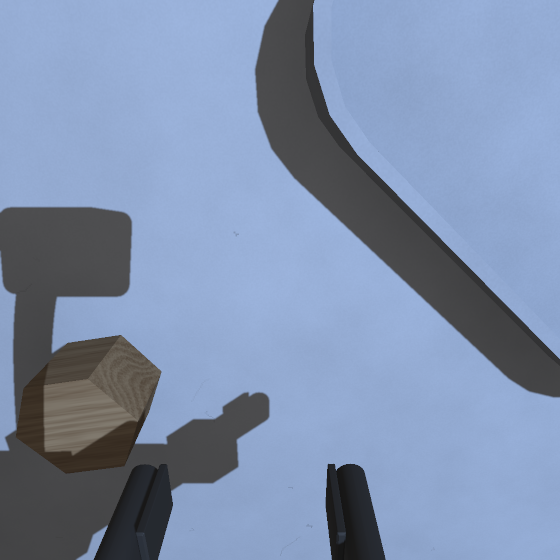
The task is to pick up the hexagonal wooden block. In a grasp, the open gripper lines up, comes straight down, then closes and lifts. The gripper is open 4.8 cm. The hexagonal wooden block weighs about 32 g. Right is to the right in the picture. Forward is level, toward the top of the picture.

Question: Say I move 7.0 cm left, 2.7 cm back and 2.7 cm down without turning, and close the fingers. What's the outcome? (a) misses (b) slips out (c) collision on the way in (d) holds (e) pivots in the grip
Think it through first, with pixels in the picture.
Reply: Open fingertips: (19, 475) and (140, 475)
Their height above the table: 3.7 cm
Way in: clear.
Between the pads: nothing. They close 0.5 cm short of it.
Answer: a

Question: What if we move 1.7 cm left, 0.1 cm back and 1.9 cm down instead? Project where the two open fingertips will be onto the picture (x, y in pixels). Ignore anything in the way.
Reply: (137, 439) and (272, 439)

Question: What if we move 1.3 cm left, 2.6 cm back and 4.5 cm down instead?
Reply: (174, 440) and (283, 439)

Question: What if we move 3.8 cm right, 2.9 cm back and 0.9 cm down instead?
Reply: (292, 523) and (426, 523)

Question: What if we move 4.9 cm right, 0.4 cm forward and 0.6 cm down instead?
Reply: (326, 459) and (476, 458)
